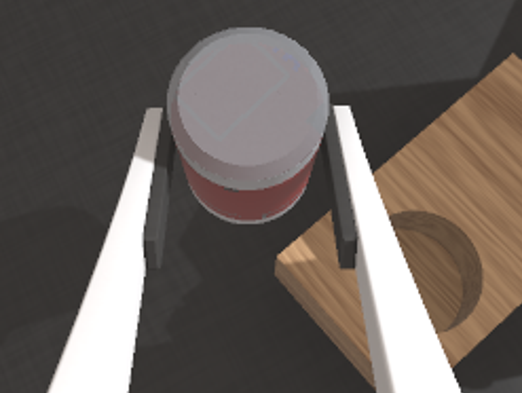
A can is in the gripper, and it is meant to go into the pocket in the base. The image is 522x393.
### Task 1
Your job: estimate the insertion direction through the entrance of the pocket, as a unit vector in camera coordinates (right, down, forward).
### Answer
[0.08, 0.37, 0.93]
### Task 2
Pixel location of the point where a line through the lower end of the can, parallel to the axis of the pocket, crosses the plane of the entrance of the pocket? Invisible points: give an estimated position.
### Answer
(247, 190)
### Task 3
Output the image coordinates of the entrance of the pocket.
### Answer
(419, 270)
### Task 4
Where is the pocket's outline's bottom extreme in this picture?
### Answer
(426, 334)
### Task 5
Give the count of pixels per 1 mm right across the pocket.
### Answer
4.5
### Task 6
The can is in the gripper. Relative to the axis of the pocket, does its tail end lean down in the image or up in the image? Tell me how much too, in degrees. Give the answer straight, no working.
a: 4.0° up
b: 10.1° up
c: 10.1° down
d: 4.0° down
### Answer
d
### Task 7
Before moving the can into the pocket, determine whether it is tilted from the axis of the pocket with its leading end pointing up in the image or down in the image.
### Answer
Up
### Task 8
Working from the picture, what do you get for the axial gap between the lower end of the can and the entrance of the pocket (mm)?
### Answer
20 mm
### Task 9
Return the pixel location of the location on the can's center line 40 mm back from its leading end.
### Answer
(247, 109)
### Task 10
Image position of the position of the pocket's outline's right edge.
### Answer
(482, 269)
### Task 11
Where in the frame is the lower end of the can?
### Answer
(247, 164)
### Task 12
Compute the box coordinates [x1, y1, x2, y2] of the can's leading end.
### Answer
[195, 115, 299, 216]
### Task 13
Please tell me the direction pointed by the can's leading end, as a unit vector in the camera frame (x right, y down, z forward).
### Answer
[0.08, 0.30, 0.95]
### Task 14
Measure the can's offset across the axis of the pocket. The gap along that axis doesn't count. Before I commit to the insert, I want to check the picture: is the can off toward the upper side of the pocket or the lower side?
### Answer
It's off toward the upper side in the picture.
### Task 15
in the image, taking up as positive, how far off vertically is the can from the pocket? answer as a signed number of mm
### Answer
+20 mm
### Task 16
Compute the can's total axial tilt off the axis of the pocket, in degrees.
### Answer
4.0°
